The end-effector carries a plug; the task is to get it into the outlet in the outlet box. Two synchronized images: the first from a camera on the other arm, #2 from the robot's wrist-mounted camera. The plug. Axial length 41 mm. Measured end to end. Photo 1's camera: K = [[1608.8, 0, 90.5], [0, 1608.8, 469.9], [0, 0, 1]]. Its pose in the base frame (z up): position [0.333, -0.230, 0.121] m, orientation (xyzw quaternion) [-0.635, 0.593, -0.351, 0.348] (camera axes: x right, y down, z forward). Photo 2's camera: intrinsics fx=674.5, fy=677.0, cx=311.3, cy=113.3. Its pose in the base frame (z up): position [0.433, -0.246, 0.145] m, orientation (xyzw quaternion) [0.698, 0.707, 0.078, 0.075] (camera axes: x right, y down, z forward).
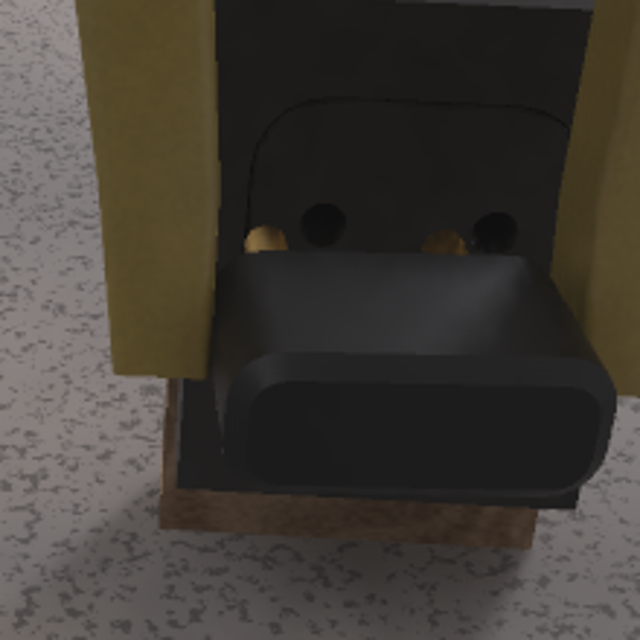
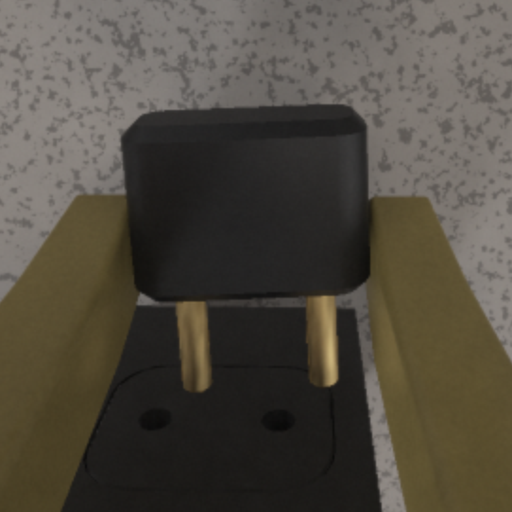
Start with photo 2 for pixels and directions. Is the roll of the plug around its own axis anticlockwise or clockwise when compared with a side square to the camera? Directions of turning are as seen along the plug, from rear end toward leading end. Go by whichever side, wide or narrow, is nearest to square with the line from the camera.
clockwise

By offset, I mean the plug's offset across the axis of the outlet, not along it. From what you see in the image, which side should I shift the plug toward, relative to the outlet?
The left

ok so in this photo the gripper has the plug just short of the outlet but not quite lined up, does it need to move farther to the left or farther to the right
farther to the left

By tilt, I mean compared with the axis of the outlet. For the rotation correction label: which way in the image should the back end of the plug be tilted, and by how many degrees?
Right, 3°

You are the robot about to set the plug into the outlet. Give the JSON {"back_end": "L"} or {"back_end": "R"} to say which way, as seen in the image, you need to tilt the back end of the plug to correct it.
{"back_end": "R"}

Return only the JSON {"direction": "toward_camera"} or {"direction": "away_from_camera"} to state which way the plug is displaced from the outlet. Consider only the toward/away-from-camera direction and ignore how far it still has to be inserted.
{"direction": "toward_camera"}

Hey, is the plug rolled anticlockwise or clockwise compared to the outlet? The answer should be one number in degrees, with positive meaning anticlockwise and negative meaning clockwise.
1
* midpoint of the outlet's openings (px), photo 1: (409, 229)
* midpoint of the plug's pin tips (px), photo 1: (353, 244)
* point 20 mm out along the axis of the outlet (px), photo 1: (433, 305)
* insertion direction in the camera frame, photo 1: [0.05, -0.51, 0.86]
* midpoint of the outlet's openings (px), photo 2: (216, 419)
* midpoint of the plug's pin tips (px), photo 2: (260, 383)
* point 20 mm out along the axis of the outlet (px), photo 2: (214, 300)
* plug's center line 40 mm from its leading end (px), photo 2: (245, 124)
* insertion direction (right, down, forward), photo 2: [-0.01, 0.98, 0.21]
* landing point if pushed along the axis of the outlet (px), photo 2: (260, 423)
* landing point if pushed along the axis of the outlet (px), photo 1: (348, 220)
